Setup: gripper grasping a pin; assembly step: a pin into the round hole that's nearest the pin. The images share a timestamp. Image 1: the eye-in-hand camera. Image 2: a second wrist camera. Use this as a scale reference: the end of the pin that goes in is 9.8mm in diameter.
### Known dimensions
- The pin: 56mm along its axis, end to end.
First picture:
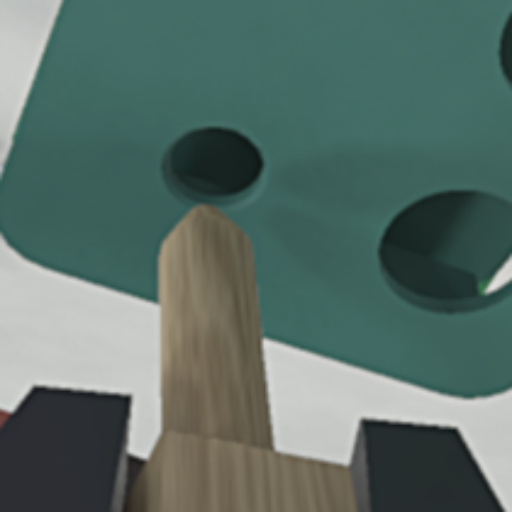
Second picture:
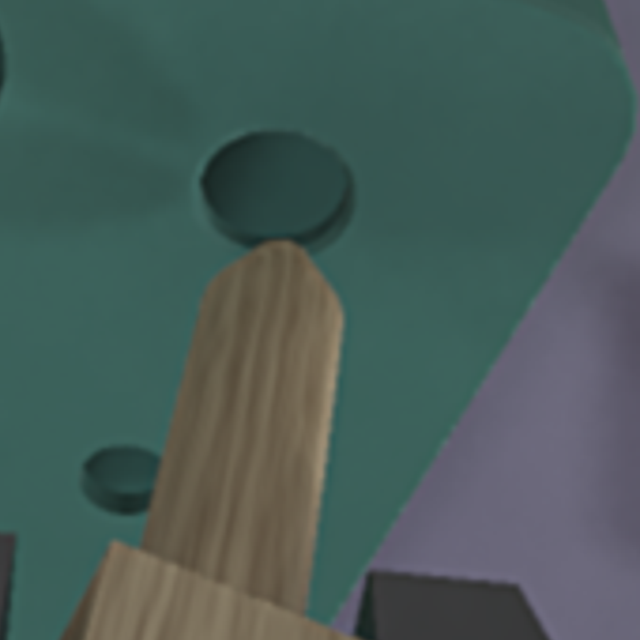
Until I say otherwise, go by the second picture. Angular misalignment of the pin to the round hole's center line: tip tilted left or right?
Right
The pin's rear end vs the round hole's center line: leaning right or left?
Left
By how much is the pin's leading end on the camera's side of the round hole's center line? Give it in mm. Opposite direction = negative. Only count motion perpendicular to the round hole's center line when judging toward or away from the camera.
+0.4
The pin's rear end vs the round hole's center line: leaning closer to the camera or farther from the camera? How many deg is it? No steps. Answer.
Closer, 1°
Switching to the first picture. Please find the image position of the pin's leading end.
x=204, y=219
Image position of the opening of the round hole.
x=215, y=170
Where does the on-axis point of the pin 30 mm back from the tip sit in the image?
x=217, y=443
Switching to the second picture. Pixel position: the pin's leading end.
x=281, y=263
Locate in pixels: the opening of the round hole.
x=273, y=197
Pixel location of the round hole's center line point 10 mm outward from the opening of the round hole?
x=272, y=280
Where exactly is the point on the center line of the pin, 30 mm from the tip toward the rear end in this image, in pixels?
x=219, y=592
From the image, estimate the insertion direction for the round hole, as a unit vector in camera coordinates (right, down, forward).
[0.00, -0.45, 0.89]
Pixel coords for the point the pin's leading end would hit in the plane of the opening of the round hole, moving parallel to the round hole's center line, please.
x=281, y=192
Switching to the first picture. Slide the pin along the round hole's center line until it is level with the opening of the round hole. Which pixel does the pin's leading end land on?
x=210, y=173
